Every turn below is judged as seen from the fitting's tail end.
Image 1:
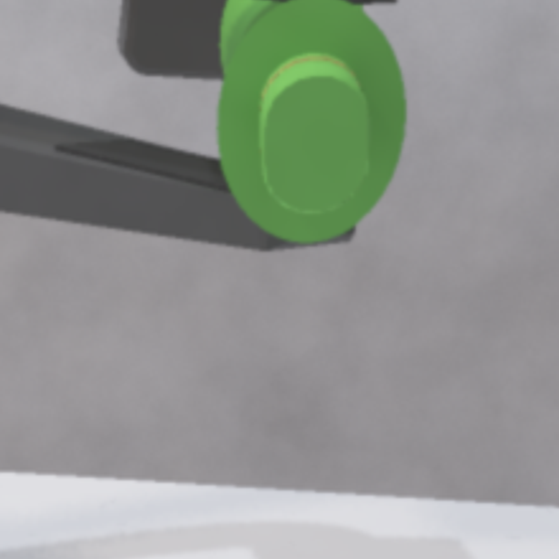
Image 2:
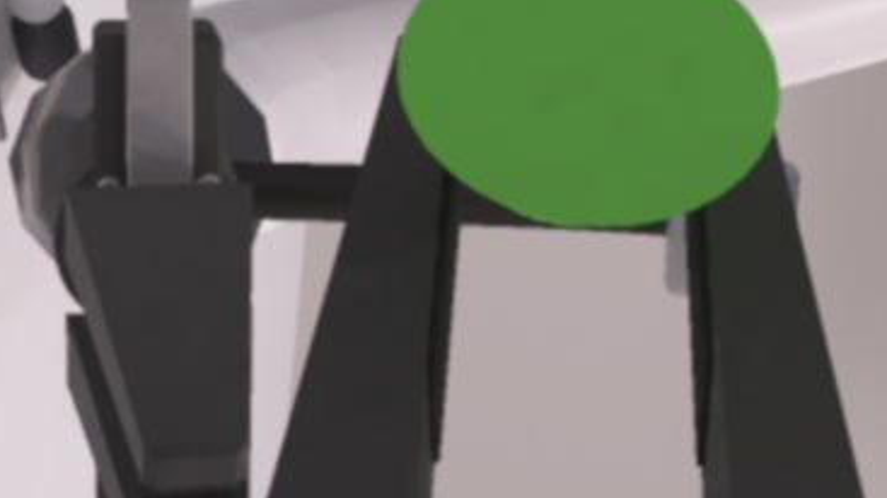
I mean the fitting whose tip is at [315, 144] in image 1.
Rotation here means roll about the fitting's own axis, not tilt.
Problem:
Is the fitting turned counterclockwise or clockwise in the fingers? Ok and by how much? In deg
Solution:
clockwise, 8°

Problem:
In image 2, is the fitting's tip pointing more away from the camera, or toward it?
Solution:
away

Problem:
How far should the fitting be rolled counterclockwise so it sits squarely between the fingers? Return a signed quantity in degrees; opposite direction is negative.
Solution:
8
